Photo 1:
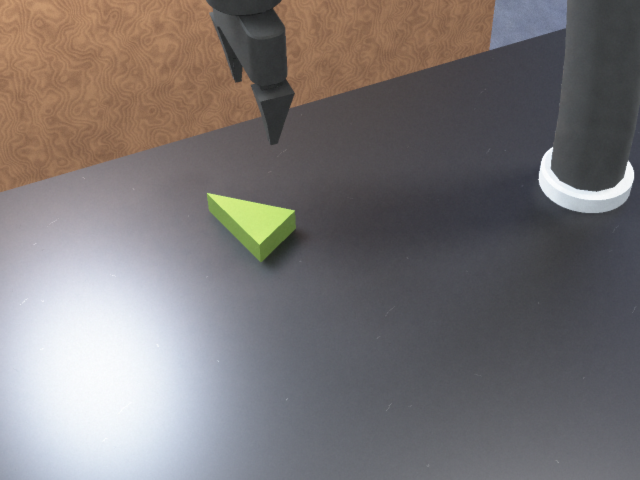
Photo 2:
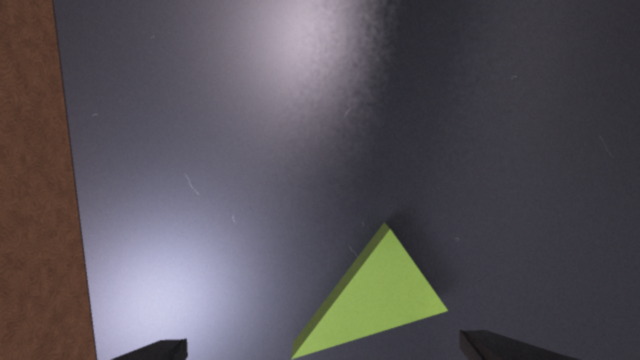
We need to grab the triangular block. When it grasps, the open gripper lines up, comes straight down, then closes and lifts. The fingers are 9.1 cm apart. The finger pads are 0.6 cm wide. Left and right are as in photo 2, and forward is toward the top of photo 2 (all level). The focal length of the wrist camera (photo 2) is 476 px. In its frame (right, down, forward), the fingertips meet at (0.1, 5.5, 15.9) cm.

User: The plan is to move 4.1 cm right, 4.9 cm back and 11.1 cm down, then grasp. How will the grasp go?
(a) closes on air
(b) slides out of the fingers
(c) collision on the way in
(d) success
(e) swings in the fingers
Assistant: c

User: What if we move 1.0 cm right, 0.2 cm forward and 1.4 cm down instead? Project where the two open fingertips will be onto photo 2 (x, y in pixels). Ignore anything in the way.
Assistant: (226, 326) and (476, 318)
